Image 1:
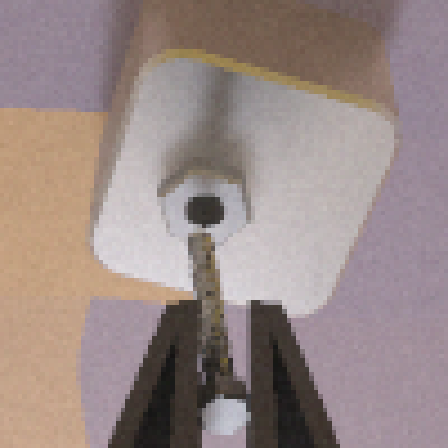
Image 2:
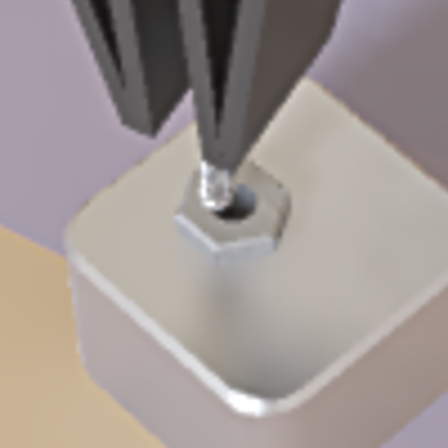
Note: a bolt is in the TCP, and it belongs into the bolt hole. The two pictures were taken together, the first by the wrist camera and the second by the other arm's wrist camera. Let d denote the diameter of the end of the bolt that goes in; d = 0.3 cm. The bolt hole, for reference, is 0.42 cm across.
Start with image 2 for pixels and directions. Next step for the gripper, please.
Tilt the bolt's back end 4.6° to the left and 3.5° further from the camera, pivoting on its tip. Move the bolt 1.4 mm to the right and 1.2 mm further from the camera. Then push it straight in.
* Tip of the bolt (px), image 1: (199, 241)
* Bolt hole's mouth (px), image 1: (205, 210)
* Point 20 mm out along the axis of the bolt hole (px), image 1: (202, 330)
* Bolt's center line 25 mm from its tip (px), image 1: (222, 403)
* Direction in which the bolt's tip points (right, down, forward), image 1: [-0.10, -0.57, 0.82]
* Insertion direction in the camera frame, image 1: [0.00, -0.56, 0.83]
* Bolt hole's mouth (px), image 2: (233, 202)
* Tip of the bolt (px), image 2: (216, 194)
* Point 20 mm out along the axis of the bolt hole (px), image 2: (225, 59)
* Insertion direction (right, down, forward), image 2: [-0.03, 0.55, 0.83]
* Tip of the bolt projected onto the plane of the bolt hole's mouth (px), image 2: (217, 214)
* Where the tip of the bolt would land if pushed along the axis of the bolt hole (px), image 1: (199, 225)
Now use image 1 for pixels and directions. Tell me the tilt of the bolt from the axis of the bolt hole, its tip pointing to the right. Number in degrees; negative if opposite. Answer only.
-5.8
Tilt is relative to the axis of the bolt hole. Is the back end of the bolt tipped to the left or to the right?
right
